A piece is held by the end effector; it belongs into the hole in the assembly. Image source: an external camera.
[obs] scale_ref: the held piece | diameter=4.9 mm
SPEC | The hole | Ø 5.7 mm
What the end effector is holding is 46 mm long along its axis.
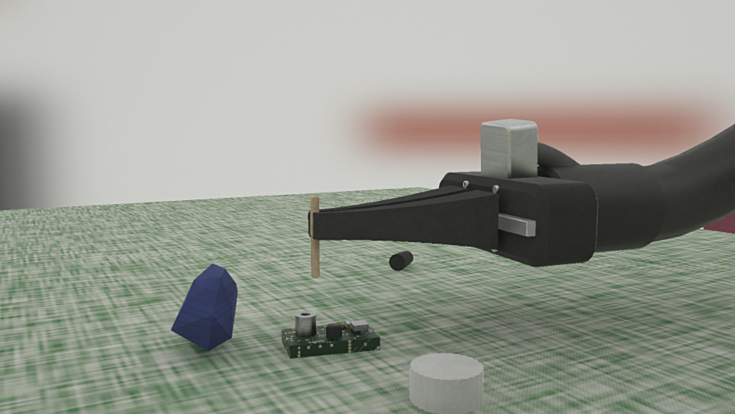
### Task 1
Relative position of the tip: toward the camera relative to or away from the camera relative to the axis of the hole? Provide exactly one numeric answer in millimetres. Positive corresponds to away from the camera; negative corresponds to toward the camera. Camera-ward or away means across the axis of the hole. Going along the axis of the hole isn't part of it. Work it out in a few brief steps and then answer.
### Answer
Tip at [315, 277], hole at [305, 314]
Gap along the axis ≈ 21.6 mm
Pushed straight in, it lands at [315, 315]
Its miss has a component of 1.0 px toward the camera
Scale that way ≈ 0.51 px/mm
Offset = 1.0 / 0.51 = 2.0 mm
=> -2.0
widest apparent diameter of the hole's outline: 10 px
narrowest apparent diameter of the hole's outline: 3 px
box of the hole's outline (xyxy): [300, 312, 310, 315]
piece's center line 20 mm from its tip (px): [315, 242]
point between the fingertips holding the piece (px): [311, 225]
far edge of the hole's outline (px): [305, 312]
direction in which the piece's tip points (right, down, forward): [0.00, 0.99, 0.13]
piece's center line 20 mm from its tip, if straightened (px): [315, 242]
